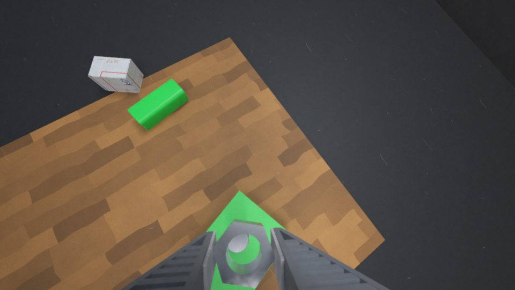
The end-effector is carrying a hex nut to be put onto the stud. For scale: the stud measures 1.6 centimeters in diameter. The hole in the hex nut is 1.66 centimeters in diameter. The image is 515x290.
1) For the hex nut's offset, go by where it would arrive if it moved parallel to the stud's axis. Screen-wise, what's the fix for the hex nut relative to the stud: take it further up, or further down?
Take it further down on the screen.
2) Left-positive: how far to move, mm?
4.2 mm
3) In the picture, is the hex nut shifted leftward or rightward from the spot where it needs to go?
It's shifted rightward.
